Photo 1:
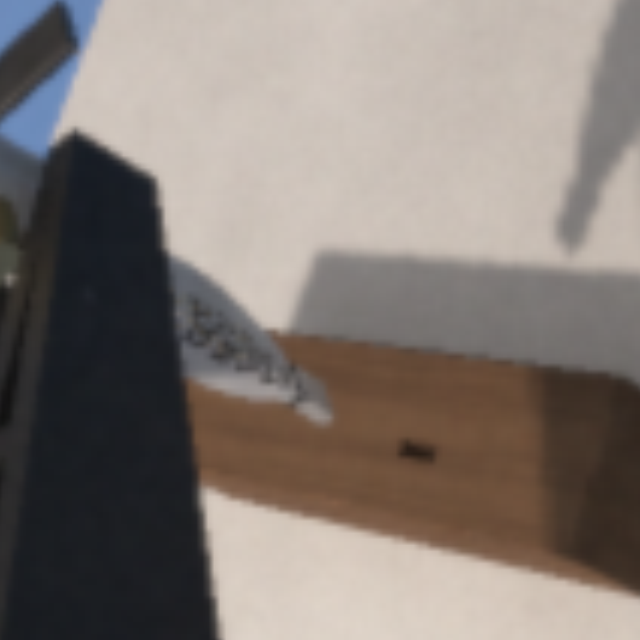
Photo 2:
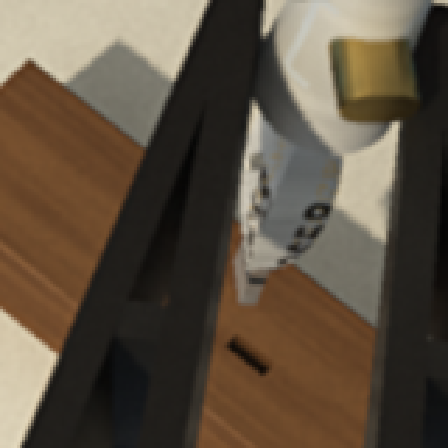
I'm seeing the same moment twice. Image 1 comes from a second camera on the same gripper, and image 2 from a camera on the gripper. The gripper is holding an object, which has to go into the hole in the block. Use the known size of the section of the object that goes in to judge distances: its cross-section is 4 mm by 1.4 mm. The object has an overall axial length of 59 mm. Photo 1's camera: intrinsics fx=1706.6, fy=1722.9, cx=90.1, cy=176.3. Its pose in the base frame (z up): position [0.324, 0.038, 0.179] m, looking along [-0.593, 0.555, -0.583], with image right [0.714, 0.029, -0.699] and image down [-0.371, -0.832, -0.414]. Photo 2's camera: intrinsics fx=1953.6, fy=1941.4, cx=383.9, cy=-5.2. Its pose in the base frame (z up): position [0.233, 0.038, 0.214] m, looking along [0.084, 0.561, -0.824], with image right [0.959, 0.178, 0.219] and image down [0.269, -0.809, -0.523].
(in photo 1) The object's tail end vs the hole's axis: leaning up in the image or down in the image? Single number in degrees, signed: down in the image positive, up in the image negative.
-2

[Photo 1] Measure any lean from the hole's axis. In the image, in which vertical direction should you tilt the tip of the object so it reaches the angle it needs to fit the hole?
Up

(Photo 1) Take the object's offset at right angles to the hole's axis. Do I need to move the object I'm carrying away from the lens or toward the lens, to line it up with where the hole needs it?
I need to move it toward the lens.

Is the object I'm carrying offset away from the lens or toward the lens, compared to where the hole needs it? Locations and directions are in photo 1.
It's offset away from the lens.

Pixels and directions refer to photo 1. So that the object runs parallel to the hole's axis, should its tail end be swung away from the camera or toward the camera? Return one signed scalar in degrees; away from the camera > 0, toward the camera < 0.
-1

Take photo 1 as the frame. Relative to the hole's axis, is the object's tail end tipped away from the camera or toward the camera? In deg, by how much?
Away, 1 deg

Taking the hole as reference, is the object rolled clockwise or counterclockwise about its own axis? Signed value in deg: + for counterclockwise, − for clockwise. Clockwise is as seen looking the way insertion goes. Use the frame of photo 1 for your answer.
-46

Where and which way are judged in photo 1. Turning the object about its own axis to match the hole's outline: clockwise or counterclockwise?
Counterclockwise

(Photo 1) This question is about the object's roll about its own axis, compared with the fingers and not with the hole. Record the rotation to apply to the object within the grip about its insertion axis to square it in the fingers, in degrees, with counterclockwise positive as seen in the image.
-14°

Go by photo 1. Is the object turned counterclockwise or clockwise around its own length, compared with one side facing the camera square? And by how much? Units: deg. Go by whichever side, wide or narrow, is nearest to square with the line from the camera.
Can't tell exactly from this view: somewhere between 64 deg clockwise and 23 deg clockwise. A closer look or another angle would help.
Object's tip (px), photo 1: (323, 404)
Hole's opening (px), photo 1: (418, 450)
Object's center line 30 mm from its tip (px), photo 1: (89, 258)
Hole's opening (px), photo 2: (249, 355)
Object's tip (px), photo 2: (244, 283)
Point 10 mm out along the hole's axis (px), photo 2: (269, 309)
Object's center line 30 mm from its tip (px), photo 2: (321, 95)
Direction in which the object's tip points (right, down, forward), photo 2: [-0.23, 0.56, 0.80]
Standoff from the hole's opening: 10.5 mm
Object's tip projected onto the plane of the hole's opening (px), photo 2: (225, 332)
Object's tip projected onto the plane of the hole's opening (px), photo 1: (394, 443)

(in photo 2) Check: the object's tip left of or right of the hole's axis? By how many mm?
Left, 2.7 mm

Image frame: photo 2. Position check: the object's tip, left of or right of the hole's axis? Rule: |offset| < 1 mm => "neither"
Left

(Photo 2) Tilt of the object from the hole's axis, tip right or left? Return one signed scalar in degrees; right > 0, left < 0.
0

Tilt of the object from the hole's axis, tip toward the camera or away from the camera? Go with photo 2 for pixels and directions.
Toward
